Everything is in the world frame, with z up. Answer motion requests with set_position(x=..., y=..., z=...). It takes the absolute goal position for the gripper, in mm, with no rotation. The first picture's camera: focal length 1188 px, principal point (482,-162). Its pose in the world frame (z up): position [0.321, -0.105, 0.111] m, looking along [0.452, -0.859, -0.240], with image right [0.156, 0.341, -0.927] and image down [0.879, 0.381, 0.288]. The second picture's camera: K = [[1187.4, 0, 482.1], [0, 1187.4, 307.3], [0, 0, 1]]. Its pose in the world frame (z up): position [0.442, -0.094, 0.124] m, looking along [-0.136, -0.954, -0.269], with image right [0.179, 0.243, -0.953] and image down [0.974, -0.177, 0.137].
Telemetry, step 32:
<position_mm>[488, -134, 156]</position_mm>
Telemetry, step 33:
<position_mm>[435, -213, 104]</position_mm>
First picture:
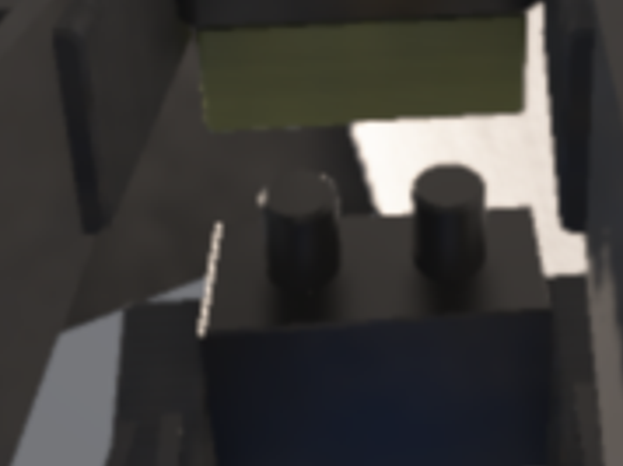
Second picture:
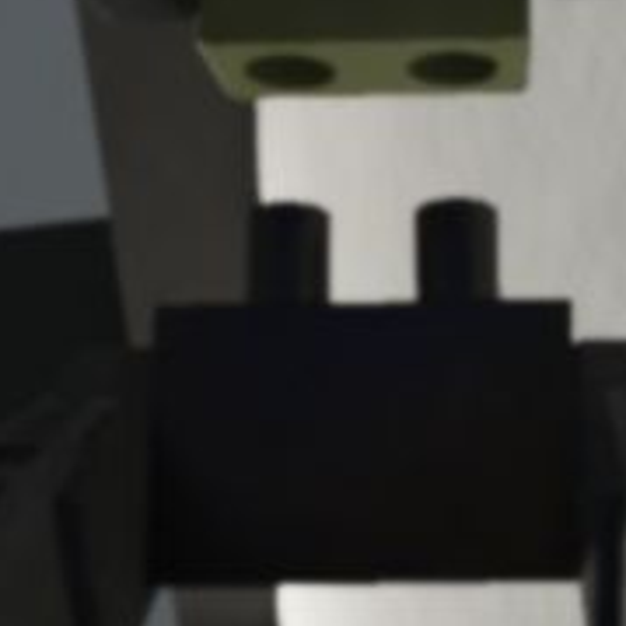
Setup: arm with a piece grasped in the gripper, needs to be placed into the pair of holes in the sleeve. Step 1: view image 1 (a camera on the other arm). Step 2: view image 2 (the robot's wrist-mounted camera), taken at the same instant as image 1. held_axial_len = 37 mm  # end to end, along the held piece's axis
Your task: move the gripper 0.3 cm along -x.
set_position(x=432, y=-213, z=104)
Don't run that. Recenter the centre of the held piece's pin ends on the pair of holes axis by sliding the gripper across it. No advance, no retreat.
set_position(x=435, y=-213, z=104)
